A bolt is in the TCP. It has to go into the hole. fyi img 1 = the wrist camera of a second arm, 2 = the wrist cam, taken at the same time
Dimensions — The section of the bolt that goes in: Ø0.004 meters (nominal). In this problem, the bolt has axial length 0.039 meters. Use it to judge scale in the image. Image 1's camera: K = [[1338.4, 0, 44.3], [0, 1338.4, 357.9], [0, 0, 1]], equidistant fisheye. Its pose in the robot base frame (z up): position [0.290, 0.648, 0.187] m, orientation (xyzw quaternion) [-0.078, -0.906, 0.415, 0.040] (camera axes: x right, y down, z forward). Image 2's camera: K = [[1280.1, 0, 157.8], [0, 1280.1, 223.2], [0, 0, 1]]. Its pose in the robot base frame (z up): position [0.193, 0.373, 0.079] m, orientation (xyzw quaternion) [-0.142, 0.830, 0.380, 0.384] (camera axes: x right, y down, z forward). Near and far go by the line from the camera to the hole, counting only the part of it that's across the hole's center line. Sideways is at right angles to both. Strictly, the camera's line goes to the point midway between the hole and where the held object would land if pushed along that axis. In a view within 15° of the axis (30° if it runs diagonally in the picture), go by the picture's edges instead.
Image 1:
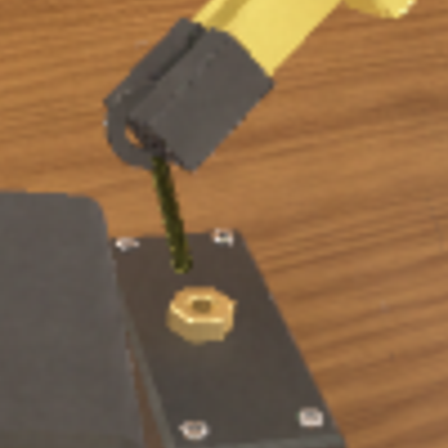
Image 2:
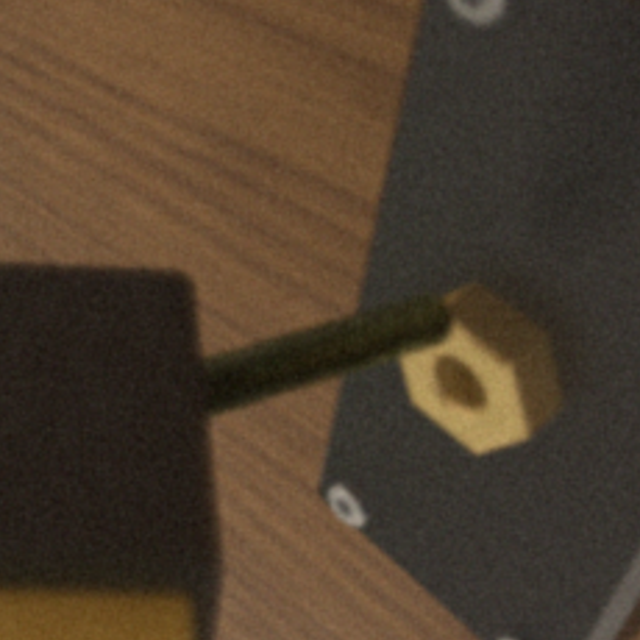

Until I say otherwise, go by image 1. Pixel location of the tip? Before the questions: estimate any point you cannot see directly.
(184, 269)
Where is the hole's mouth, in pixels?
(202, 304)
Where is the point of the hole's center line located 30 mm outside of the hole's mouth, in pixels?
(212, 166)
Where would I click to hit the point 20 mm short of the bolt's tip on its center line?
(161, 176)
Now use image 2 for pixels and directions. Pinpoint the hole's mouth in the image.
(455, 385)
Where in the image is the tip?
(435, 318)
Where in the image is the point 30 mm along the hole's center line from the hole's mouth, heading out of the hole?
(166, 626)
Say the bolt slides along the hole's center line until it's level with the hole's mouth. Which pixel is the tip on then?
(459, 299)
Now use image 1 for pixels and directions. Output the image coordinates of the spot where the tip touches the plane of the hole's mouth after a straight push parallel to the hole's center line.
(183, 280)
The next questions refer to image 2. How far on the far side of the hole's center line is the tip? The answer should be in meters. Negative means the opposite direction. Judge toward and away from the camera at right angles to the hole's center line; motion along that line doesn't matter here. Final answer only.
-0.0074
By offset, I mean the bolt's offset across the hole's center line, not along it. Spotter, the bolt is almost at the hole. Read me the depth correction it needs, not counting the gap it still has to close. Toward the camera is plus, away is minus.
-7.4 mm
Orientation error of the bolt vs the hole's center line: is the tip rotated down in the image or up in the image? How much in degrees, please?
16° down
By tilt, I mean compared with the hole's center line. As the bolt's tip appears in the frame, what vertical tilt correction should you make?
Tip tilted up
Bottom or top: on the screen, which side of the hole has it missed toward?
top
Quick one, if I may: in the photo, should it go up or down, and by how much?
Down, 4.7 mm
